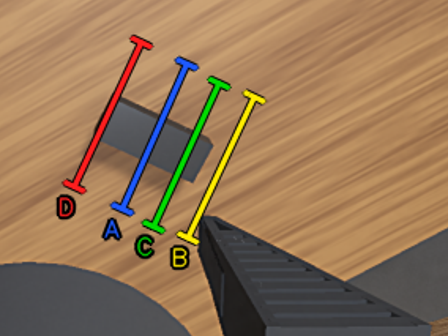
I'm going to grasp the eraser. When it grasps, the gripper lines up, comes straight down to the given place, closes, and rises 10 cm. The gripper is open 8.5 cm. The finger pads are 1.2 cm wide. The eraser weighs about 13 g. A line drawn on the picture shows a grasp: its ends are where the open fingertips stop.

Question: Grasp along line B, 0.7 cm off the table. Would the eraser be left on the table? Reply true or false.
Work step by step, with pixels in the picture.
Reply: Open fingertips: [188, 237] and [254, 96]
Way in: clear.
Between the pads: nothing. They close 0.5 cm to the side of it.
Answer: true
